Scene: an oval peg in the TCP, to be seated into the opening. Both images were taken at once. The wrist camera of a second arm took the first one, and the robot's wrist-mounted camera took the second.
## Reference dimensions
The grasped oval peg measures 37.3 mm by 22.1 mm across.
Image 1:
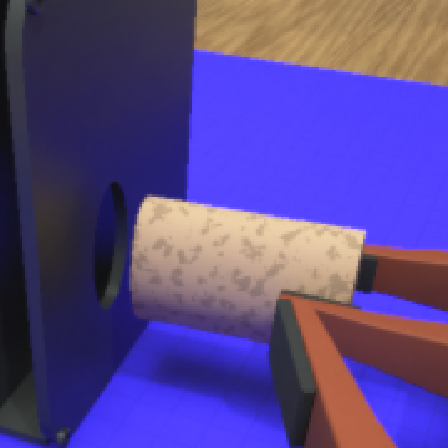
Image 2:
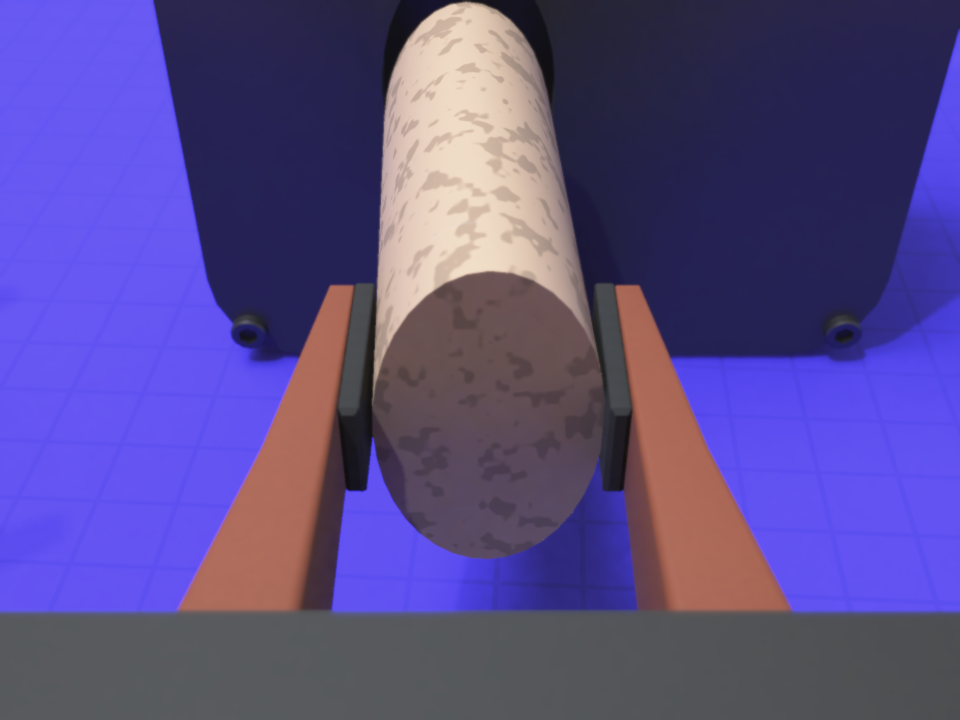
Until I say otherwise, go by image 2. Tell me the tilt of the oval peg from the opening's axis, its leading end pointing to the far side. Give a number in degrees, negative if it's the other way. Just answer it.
0
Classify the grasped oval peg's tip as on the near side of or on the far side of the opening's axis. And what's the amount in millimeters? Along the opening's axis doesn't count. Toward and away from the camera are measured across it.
Far side, 1.3 mm
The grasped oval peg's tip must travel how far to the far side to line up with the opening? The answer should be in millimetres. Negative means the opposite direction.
-1.3
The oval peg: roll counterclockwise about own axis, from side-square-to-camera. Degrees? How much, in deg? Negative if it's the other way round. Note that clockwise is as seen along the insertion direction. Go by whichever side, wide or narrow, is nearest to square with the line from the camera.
-3
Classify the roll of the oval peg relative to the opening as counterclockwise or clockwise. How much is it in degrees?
0°
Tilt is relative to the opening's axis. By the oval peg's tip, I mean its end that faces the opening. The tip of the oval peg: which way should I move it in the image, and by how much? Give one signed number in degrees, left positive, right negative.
-3°
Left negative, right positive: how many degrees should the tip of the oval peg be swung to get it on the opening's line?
3°
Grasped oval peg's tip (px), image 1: (144, 258)
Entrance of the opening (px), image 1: (110, 247)
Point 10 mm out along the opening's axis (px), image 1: (144, 254)
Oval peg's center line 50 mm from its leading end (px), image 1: (326, 292)
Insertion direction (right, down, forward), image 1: [-0.91, -0.24, 0.33]
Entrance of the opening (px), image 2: (468, 92)
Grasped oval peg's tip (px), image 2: (467, 137)
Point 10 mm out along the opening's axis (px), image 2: (467, 127)
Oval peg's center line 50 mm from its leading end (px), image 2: (485, 384)
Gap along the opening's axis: 10.2 mm
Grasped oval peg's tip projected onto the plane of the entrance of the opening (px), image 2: (468, 101)
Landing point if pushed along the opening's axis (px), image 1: (110, 251)
